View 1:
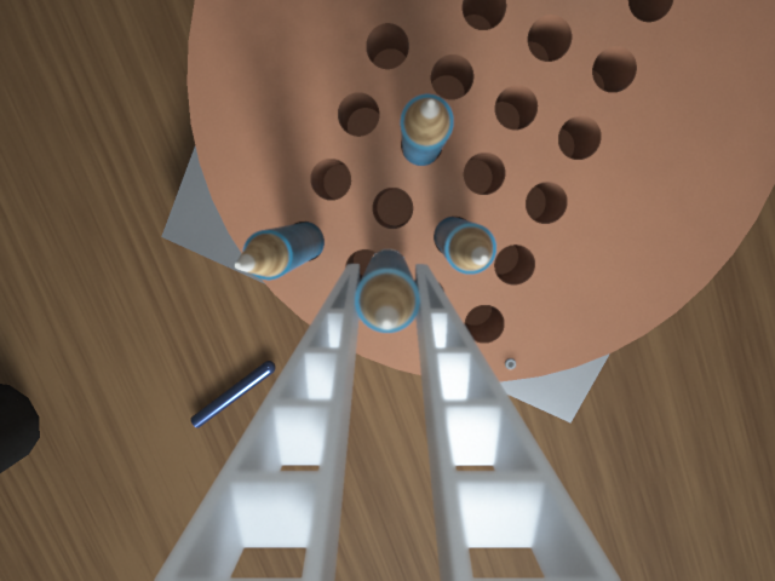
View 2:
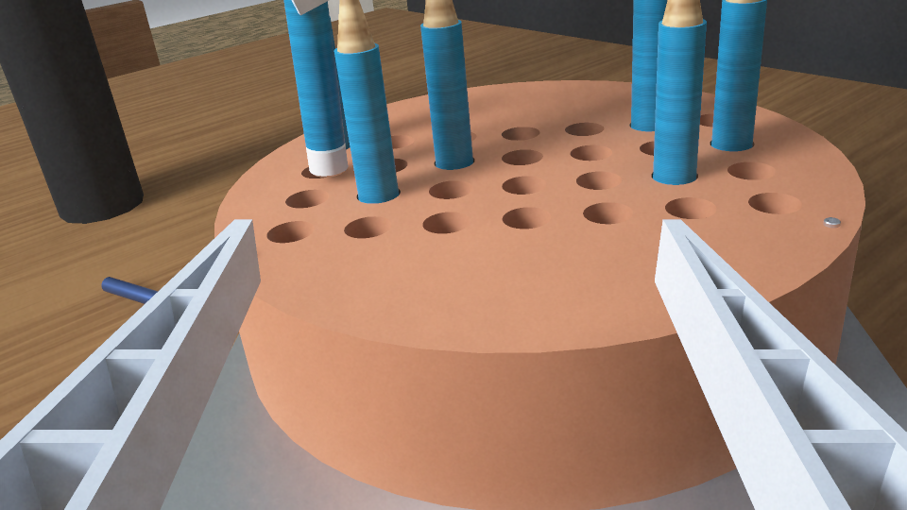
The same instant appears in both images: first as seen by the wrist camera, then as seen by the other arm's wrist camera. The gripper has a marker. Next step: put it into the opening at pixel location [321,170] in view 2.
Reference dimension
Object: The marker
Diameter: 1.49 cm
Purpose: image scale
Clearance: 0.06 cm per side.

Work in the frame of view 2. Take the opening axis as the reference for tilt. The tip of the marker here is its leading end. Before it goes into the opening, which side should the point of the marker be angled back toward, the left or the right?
It should be angled back toward the right.
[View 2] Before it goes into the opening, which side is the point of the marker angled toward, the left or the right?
It's angled toward the left.
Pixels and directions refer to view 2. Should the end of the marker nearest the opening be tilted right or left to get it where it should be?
right
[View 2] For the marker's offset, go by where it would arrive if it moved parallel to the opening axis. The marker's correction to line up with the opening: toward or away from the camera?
Away
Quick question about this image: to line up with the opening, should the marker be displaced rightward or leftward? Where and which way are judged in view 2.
It should be displaced leftward.
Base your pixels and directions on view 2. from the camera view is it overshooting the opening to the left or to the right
to the right
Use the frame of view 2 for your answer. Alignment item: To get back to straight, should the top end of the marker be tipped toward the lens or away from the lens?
The top end should be tipped 2° away from the lens.
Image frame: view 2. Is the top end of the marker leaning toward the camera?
Yes
